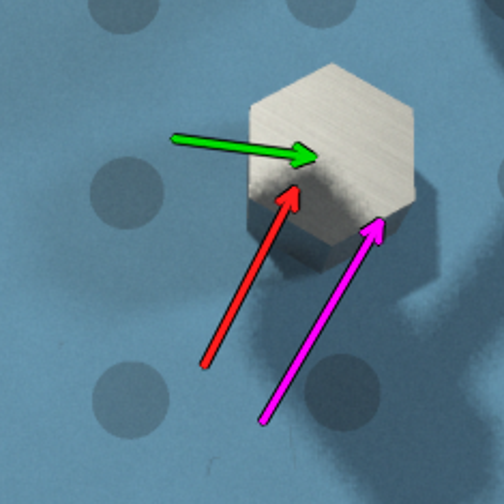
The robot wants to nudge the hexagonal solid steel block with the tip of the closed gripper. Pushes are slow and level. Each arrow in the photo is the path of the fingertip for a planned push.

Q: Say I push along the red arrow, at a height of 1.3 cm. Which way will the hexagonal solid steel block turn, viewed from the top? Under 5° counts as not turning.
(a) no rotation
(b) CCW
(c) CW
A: c
